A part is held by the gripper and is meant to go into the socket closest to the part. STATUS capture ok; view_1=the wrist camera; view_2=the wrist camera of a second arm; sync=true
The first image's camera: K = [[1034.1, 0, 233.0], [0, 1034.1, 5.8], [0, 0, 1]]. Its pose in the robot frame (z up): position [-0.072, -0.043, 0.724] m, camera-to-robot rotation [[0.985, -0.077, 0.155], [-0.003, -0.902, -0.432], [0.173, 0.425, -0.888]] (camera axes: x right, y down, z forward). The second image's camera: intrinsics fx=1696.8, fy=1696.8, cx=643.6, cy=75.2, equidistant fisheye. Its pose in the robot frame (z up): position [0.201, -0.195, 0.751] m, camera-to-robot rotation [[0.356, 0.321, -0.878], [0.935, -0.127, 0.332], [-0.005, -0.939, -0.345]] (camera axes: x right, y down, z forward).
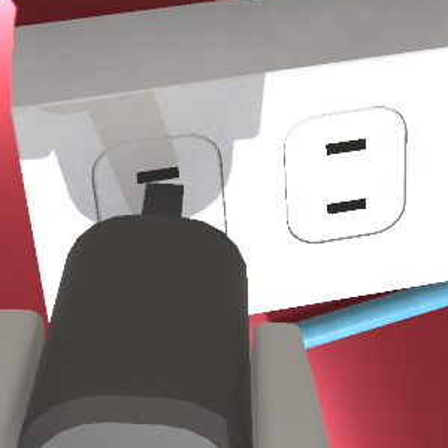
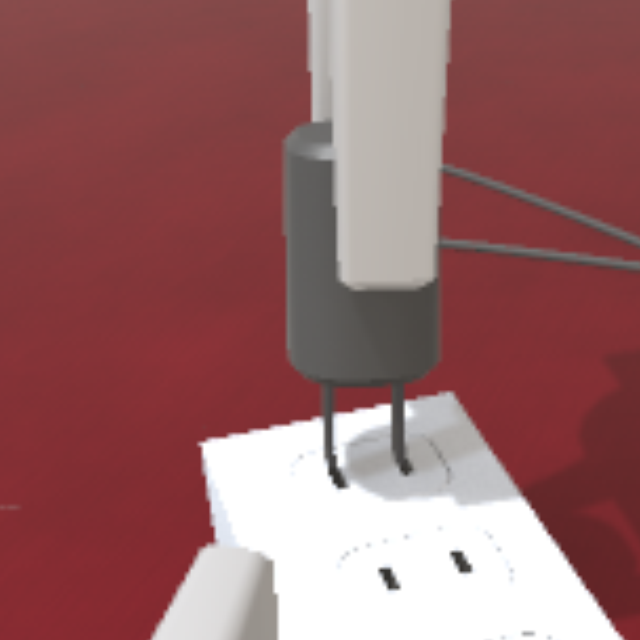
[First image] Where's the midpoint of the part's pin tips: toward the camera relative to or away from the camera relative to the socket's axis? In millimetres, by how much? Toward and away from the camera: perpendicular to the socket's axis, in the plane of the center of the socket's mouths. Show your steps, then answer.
The first image: tip at x=163, y=219, socket at x=161, y=205
The second image: tip at x=364, y=461, socket at x=371, y=471
Let g be the gap along the axis, d the offset away from the first image's camera, and s the offset to the right in the first image
s ≈ -0.1 mm
In the first image it looks 2.3 mm out along the axis: 0.6 g + 0.8 d = 2.3
In the second image it looks 1.9 mm out along the axis: 0.84 g - 0.15 d - 0.52 s = 1.9
Solving: g = 2.4 mm, d = 1.1 mm
Answer: away, 1.1 mm

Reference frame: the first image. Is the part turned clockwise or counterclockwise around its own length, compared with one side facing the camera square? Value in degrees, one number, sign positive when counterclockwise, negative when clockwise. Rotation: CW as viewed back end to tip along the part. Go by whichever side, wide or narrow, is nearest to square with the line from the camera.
+3

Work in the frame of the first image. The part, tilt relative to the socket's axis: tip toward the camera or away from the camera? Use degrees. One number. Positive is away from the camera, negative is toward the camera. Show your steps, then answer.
If it were straight, the part would be seen about 37° from end-on
It's seen about 31° from end-on
Its back end leans 37 - 31 = 6° toward the camera, so its tip points away from the camera
Answer: +6

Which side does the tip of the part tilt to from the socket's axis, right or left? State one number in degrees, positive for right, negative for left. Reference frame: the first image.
+9

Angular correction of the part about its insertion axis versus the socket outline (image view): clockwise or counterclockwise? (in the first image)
counterclockwise
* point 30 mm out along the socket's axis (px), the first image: x=184, y=328
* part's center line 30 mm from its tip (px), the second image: x=362, y=305
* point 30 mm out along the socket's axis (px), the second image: x=357, y=329
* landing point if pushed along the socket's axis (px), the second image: x=365, y=472
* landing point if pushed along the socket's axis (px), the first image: x=161, y=210
